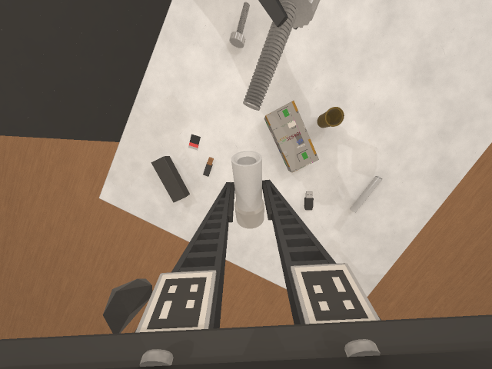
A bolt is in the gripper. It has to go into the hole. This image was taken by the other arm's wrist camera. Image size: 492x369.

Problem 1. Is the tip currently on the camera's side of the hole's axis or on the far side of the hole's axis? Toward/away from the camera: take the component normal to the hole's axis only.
Far side

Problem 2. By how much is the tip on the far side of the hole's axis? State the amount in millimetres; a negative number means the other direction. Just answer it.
15

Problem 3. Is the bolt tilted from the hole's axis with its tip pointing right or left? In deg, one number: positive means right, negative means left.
-25

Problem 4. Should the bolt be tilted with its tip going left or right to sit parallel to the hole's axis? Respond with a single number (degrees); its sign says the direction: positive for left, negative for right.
-25

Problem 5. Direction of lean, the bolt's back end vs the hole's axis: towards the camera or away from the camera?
Away

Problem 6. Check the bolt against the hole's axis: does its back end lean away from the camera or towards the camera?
Away
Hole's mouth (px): (246, 158)
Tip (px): (251, 106)
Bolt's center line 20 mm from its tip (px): (266, 66)
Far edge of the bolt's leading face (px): (249, 107)
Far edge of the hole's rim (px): (246, 153)
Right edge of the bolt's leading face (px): (259, 110)
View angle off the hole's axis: 61°
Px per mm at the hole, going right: 1.9
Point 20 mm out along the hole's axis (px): (244, 119)
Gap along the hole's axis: 22 mm
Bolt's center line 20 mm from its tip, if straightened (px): (249, 60)
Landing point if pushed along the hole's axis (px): (252, 145)
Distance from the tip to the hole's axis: 16 mm
